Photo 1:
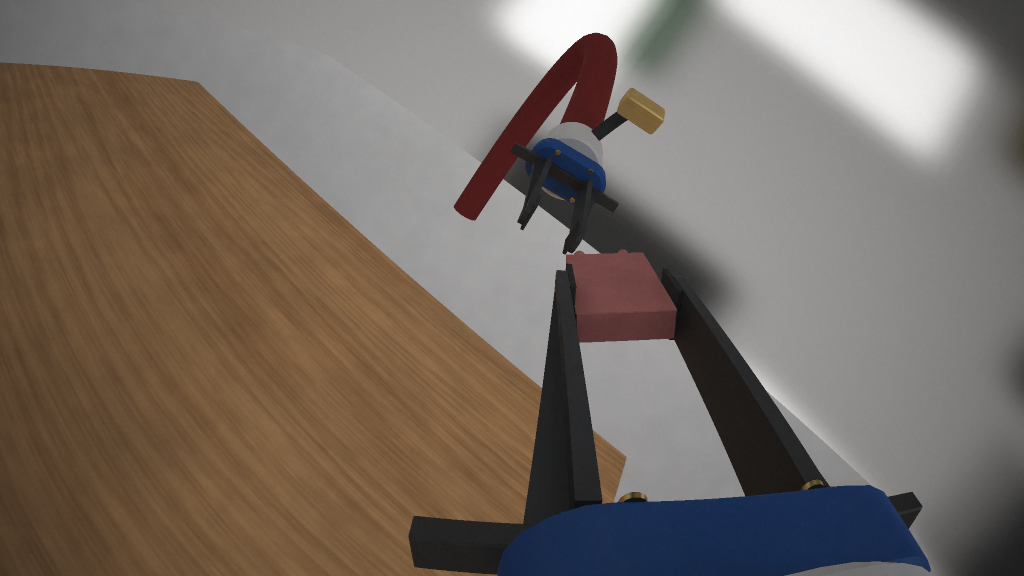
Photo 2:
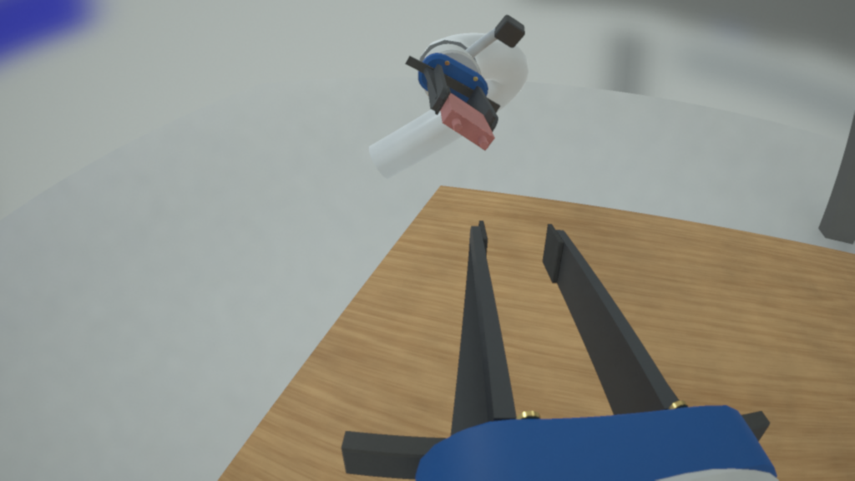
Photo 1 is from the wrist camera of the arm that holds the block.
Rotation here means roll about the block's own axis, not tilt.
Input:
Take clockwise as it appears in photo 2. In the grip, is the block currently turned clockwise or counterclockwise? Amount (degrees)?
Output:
Clockwise, 4.7°

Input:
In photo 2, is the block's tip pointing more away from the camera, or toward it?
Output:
Toward
